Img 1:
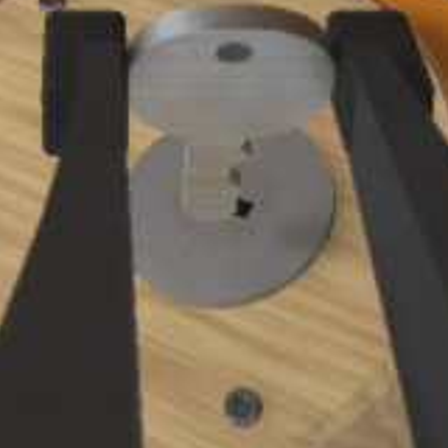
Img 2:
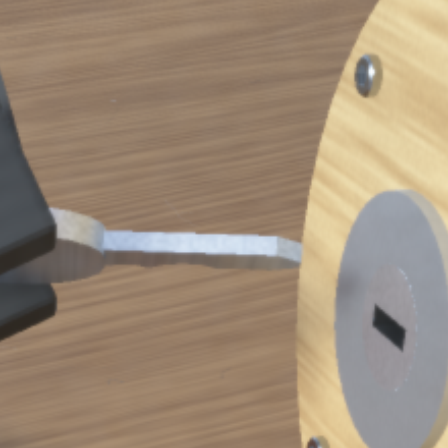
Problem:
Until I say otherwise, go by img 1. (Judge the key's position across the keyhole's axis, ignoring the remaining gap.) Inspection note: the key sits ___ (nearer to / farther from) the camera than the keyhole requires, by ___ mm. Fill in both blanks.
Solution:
Nearer to, 8.3 mm
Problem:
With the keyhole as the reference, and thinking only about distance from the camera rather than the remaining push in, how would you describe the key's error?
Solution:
Closer to the camera than the target
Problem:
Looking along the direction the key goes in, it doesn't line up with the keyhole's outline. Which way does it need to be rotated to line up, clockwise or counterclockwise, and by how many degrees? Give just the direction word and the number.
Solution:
clockwise 33
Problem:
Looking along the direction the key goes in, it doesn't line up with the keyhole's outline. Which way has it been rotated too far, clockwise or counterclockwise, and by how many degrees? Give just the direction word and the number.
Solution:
counterclockwise 33
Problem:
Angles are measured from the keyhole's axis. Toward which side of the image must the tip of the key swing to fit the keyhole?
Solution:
Right
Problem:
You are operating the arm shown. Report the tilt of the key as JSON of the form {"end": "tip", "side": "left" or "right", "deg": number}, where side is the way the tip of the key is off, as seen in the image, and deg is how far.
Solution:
{"end": "tip", "side": "left", "deg": 13}
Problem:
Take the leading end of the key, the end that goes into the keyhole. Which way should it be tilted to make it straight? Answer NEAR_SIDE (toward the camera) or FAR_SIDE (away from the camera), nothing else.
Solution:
NEAR_SIDE
